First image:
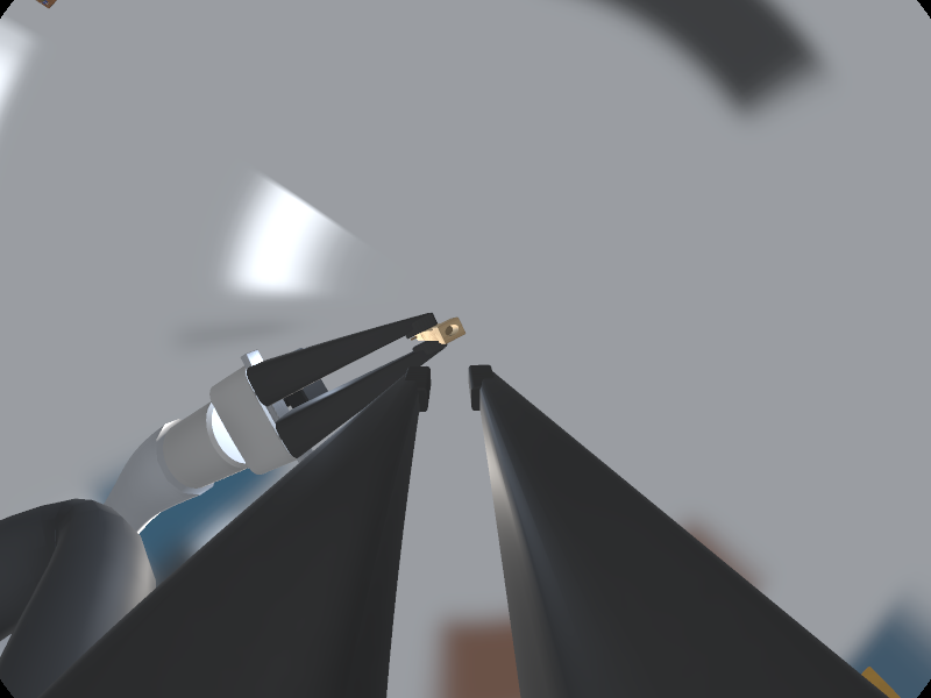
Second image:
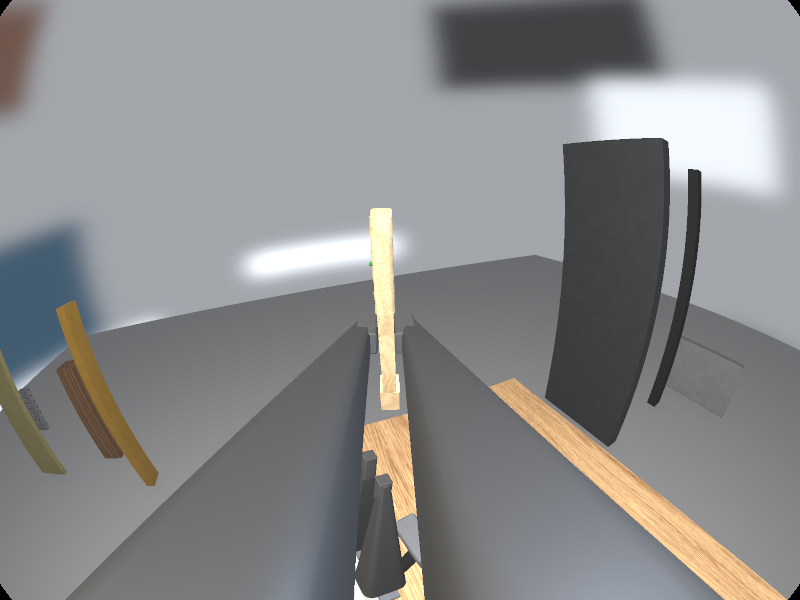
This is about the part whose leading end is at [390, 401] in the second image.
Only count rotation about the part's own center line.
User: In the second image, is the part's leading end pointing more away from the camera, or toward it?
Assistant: away
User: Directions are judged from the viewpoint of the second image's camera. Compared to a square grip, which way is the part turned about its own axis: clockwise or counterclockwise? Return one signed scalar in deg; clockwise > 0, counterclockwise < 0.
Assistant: 0
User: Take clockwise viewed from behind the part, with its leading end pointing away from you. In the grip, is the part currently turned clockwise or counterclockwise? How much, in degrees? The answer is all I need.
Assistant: 0 deg
